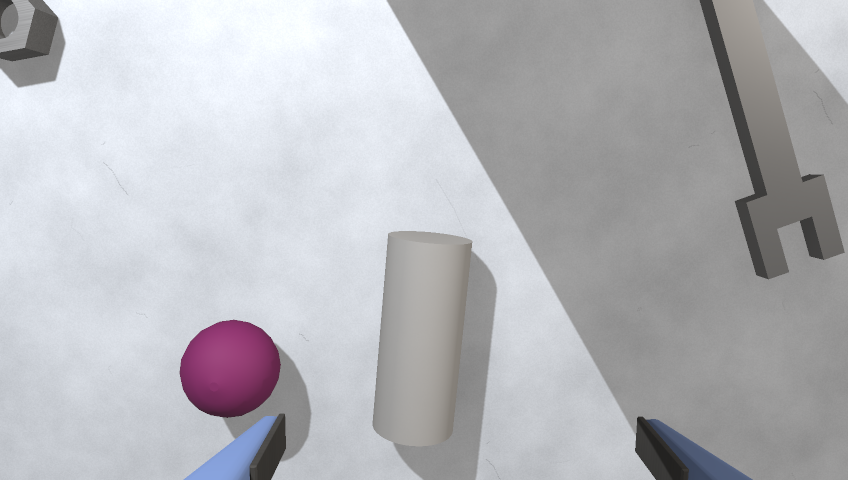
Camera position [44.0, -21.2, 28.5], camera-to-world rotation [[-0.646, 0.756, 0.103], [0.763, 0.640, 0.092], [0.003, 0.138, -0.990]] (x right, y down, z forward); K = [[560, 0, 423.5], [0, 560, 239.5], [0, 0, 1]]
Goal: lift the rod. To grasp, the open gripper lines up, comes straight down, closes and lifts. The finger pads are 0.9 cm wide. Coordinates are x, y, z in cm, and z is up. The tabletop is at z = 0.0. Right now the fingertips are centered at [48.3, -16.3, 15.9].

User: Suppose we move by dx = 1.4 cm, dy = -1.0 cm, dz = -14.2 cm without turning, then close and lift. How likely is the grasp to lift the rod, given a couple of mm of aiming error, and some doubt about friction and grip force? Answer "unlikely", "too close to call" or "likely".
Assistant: likely
